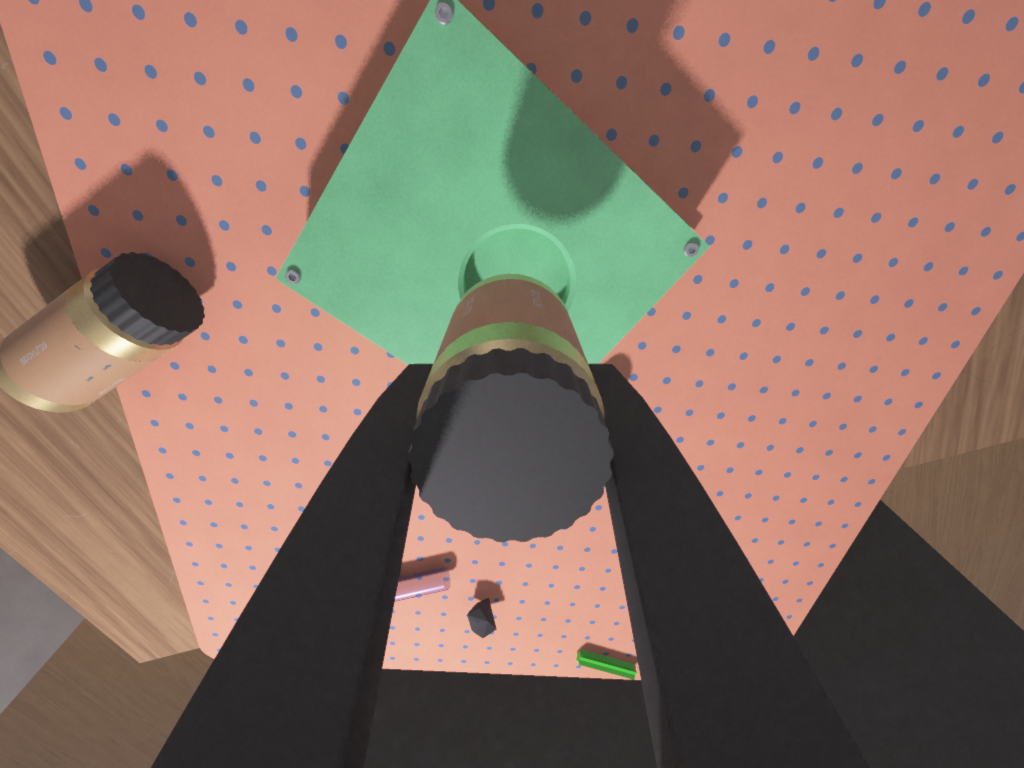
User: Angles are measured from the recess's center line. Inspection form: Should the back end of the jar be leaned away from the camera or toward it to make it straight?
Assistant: The back end should be leaned 2° away from the camera.

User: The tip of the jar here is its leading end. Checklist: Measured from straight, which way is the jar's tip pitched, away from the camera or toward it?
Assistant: The tip is pitched 2° away from the camera.

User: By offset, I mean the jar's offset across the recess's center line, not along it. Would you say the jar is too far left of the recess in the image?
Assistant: Yes

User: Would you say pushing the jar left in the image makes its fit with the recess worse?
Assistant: Yes

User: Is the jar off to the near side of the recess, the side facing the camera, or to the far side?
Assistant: far
